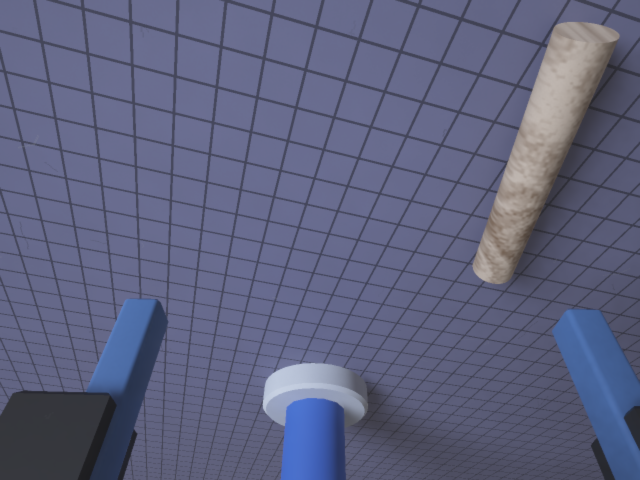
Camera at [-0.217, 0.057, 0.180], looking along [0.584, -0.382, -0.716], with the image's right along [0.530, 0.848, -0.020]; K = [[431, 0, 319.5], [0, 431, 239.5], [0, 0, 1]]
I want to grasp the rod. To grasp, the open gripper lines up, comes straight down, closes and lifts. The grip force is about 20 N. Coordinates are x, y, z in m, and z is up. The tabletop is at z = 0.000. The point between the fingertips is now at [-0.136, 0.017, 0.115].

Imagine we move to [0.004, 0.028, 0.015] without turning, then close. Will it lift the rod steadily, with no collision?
No.

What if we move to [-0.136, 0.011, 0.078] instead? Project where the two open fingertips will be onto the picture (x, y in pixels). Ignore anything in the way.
[184, 220] and [492, 227]

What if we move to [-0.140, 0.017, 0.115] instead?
[154, 301] and [553, 310]

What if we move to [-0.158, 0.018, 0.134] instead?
[59, 331] and [574, 343]

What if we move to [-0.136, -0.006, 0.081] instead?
[145, 246] and [444, 252]

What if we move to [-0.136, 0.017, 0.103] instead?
[178, 273] and [540, 282]

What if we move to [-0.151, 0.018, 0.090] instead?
[156, 207] and [515, 214]
